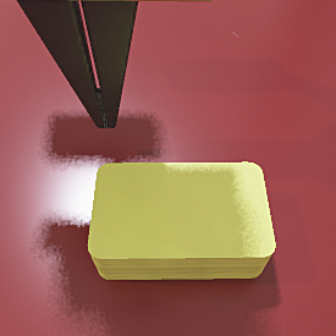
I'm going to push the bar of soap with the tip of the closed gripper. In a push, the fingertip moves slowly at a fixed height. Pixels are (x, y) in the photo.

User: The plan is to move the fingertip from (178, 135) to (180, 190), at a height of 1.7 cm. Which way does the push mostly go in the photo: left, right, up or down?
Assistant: down

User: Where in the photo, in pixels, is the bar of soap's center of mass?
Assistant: (180, 220)

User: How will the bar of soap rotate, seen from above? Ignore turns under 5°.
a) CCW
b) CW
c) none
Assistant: c
